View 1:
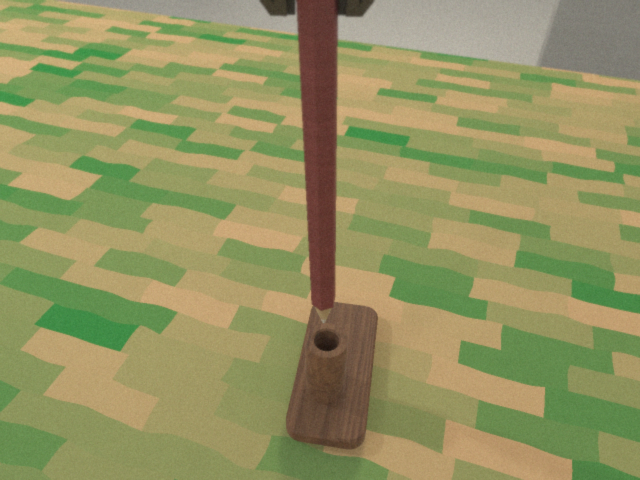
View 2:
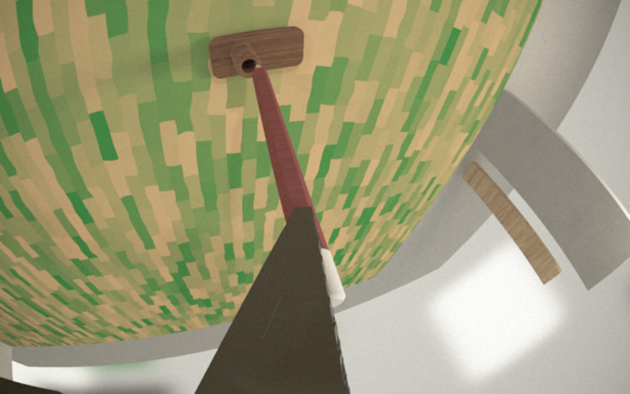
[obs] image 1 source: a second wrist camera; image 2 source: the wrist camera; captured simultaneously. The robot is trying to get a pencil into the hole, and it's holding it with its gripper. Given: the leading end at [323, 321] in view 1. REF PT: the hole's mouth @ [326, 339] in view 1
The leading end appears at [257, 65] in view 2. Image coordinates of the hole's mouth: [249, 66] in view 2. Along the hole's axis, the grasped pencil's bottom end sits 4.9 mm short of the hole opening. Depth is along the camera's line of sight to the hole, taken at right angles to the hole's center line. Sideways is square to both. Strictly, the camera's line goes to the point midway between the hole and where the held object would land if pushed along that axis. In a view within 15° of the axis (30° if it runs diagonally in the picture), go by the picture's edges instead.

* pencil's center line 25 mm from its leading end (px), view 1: [323, 281]
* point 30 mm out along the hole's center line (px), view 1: [328, 283]
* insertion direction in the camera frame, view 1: [-0.01, 0.75, 0.67]
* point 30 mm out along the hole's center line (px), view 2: [260, 86]
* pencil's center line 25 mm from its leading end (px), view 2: [261, 81]
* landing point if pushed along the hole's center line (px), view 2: [255, 62]
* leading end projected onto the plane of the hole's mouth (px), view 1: [323, 330]
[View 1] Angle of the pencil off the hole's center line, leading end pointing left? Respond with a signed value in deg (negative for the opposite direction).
-1
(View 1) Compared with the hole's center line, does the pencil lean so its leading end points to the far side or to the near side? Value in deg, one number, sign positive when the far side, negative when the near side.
+7
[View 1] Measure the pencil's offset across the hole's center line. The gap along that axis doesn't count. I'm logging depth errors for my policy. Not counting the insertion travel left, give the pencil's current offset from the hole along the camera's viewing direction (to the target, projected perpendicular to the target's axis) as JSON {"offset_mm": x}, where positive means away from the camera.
{"offset_mm": 4.4}
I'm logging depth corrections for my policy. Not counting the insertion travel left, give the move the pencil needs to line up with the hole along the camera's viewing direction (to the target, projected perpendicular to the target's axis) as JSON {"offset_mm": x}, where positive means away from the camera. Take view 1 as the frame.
{"offset_mm": -4.4}
